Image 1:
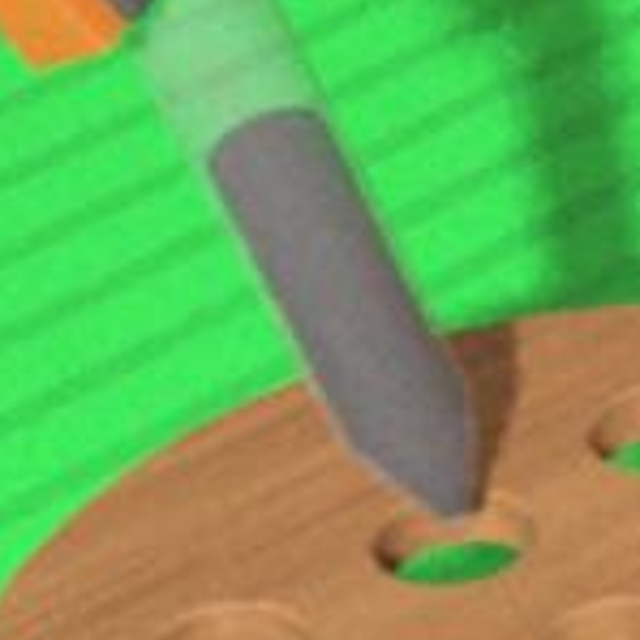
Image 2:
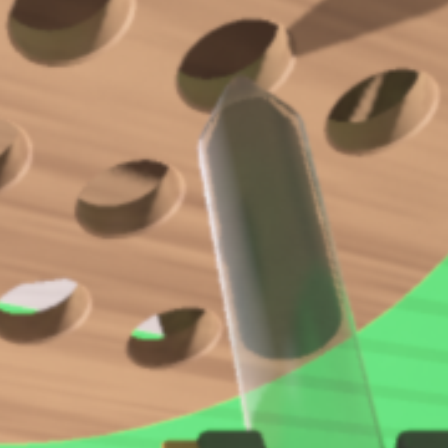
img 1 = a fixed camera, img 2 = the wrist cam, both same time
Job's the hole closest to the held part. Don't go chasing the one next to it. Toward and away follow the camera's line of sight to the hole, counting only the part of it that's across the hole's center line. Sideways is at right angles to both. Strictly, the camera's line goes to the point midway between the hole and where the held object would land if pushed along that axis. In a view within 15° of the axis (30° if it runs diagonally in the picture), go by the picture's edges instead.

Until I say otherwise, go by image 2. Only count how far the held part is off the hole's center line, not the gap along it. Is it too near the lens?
No

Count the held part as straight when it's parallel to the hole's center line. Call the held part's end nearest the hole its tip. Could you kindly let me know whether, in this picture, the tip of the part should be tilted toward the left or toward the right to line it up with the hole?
The tip should be tilted toward the left.

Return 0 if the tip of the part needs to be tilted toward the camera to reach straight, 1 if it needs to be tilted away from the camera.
0

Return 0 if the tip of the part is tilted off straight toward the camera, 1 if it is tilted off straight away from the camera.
1
